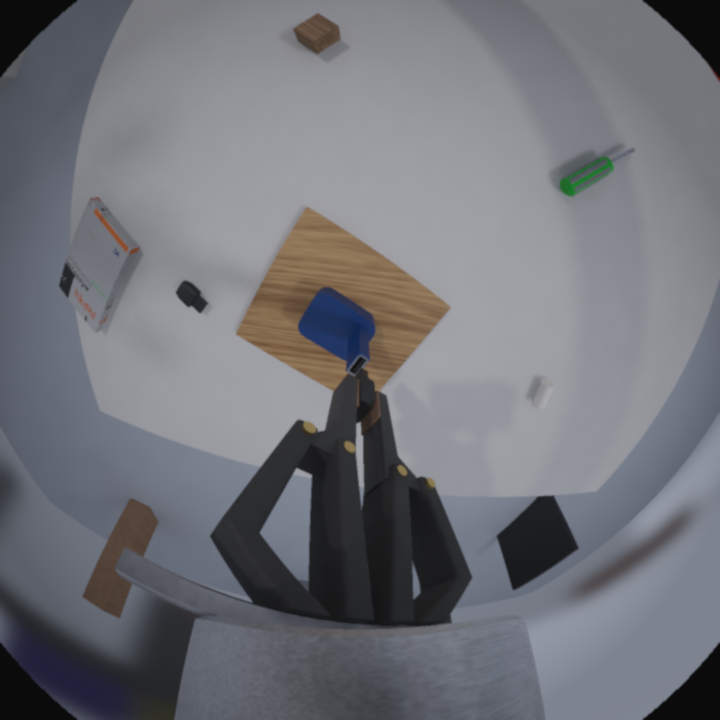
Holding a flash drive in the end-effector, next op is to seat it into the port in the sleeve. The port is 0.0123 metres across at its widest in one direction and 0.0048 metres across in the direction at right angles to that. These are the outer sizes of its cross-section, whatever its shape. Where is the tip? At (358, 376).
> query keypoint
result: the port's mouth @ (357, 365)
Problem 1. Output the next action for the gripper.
Shift the flash drive 0.7 mm left. Then push it straight in.
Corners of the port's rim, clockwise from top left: (360, 355), (366, 360), (355, 374), (348, 370)
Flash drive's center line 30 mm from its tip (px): (358, 410)
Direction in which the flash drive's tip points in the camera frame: [0.00, -0.48, 0.88]
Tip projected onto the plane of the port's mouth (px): (358, 365)
